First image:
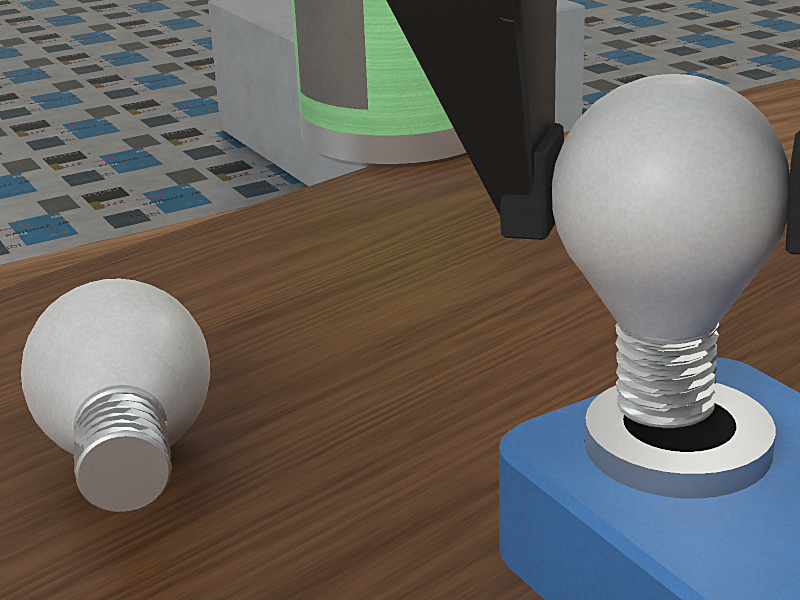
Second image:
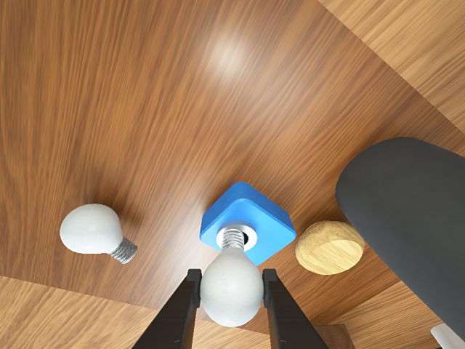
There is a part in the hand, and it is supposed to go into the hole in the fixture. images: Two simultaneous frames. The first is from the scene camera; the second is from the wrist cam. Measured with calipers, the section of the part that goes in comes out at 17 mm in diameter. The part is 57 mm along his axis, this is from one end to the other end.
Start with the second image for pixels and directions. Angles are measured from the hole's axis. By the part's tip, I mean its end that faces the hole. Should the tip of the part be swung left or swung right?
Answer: It should be swung left.

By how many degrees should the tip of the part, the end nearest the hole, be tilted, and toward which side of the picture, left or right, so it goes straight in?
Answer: 2° to the left

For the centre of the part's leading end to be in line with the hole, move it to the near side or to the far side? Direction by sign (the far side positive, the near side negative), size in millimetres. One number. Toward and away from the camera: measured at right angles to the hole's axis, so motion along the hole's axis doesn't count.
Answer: 4.3

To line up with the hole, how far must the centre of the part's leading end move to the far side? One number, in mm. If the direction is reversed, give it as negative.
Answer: 4.3

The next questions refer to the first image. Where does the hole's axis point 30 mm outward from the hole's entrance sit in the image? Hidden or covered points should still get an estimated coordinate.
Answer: (690, 258)

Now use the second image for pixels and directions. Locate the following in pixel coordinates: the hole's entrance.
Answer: (236, 239)

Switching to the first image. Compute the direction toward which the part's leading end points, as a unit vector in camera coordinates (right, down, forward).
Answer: [0.07, 0.90, 0.42]

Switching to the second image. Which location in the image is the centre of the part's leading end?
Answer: (233, 236)

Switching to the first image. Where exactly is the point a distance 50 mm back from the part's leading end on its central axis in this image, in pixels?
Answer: (670, 123)

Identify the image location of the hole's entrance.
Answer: (679, 421)

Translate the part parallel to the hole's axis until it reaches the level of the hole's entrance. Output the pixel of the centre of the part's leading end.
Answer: (665, 407)

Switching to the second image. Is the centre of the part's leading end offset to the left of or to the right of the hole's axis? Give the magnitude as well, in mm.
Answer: left, 2.8 mm

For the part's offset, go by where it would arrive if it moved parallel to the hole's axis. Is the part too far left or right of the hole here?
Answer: left

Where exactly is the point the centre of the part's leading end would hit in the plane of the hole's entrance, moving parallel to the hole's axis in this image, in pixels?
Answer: (232, 235)

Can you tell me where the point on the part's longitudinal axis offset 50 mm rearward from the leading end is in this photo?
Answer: (231, 308)

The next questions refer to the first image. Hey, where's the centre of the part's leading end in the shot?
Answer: (665, 405)

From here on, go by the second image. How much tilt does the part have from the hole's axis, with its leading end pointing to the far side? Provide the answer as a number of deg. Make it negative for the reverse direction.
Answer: 0

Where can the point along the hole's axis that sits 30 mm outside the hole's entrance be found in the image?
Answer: (238, 276)
